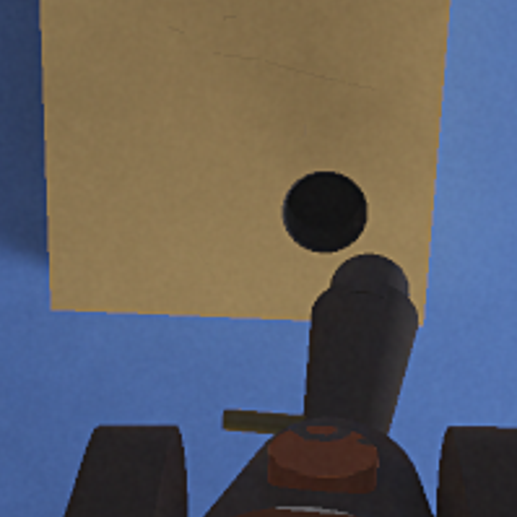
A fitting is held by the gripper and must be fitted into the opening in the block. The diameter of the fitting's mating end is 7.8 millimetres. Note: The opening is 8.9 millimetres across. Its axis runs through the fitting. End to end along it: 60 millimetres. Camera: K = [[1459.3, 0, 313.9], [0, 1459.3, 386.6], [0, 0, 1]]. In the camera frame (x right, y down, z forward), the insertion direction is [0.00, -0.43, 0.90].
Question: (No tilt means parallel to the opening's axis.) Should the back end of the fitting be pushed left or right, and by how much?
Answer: Right, 6°
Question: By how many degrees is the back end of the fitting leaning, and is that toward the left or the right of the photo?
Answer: 6°, toward the left.
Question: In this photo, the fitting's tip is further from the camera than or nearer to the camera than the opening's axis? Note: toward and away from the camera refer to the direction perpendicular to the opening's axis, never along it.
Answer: further
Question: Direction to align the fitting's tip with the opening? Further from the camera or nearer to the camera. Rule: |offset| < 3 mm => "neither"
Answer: neither
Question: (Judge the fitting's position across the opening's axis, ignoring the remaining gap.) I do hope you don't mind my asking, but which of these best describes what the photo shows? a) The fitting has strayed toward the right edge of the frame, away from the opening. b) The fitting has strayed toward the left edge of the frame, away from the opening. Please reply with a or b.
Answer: a
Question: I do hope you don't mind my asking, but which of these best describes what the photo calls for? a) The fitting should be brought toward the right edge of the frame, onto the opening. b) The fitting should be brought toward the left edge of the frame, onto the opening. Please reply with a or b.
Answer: b
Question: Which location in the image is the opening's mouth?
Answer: (324, 212)
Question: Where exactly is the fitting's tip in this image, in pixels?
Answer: (369, 290)
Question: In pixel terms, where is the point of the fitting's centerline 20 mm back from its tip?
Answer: (354, 375)
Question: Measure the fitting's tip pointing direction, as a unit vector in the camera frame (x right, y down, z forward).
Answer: [0.10, -0.42, 0.90]
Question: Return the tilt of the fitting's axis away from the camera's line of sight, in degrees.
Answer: 21
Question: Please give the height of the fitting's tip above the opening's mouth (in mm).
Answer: 21.8
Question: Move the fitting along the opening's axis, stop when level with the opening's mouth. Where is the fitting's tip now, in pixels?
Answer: (363, 217)
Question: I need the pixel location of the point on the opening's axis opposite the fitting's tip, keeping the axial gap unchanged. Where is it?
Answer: (326, 284)
